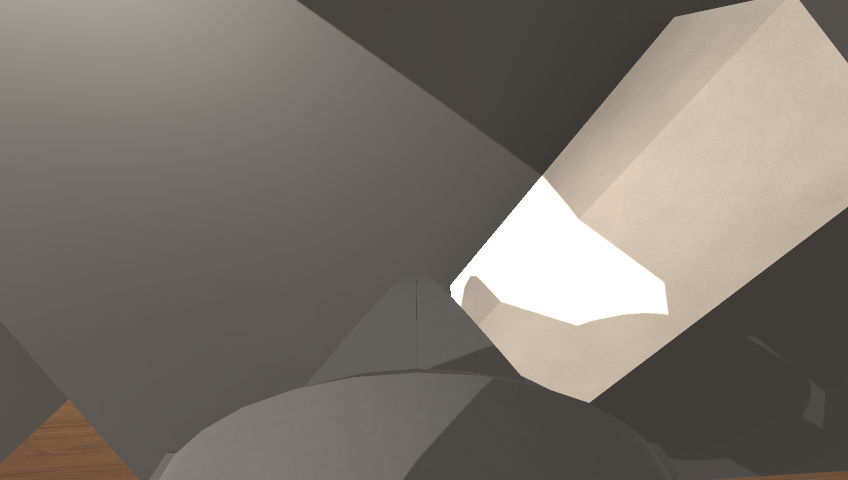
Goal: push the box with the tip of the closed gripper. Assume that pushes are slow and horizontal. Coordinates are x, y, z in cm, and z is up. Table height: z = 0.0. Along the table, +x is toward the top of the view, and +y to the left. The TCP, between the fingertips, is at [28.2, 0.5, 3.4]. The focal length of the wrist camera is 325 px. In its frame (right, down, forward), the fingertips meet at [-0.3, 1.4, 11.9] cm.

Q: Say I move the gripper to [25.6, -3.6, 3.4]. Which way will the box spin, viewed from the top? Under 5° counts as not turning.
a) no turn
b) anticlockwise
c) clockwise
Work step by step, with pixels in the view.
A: The push goes from [416, 278] to [518, 332].
In the view, it goes mostly right.
The center of mass is at [623, 236]. Projected to the push's height, it's at [646, 254].
The push's line passes below the center of mass.
Pushing right, below the center of mass, turns it counterclockwise.
Answer: b

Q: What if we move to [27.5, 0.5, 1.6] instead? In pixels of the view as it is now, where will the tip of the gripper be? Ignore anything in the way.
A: [416, 267]
